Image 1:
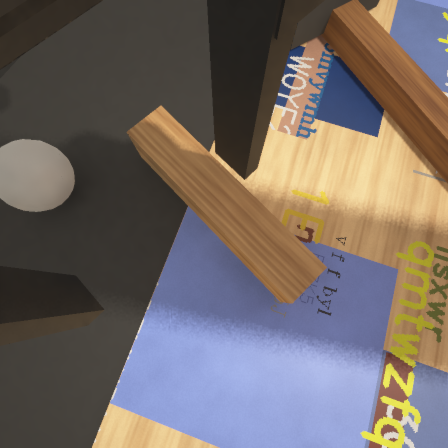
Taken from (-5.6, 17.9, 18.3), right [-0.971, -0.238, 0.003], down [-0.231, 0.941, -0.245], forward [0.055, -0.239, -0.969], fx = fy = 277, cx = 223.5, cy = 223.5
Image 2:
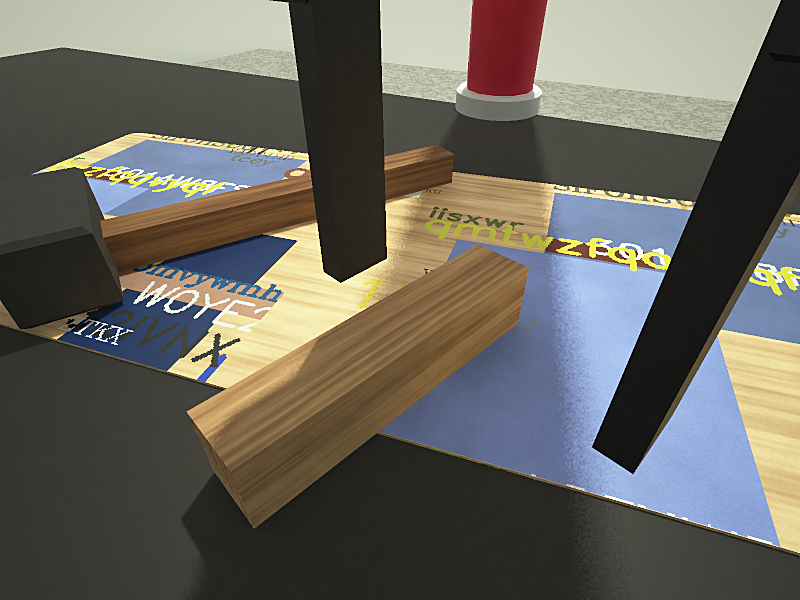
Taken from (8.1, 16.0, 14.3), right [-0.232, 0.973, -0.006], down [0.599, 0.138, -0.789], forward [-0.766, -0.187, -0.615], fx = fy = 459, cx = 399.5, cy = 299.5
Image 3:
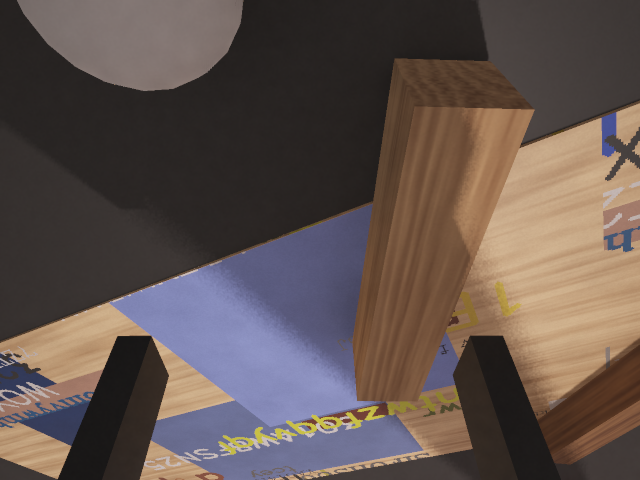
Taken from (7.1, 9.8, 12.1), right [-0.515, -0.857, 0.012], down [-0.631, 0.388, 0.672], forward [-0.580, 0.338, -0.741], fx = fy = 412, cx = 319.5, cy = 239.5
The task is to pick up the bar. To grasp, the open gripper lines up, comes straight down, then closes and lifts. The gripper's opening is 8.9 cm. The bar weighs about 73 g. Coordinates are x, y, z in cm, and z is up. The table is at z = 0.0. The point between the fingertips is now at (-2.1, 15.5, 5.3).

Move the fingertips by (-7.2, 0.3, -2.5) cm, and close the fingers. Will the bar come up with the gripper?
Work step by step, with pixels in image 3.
Open fingertips: (290, 384) and (489, 384)
Their height above the table: 2.8 cm
Way in: clear.
The fingers overlap it by 0.3 cm from their tips.
Width at the pads: 2.7 cm
Once gripped, the pads press on it head-on.
Weight: about 73 g
Center of mass: (408, 269), 6.1 cm horizontally from the middle of where it's gripped
The pads can hold that.
Answer: Yes

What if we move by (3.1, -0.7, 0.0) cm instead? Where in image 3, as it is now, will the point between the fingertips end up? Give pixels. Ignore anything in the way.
(270, 287)

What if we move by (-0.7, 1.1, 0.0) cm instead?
(294, 377)

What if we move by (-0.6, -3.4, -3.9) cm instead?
(403, 238)

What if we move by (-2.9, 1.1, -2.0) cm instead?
(327, 355)

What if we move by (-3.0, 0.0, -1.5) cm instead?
(355, 358)
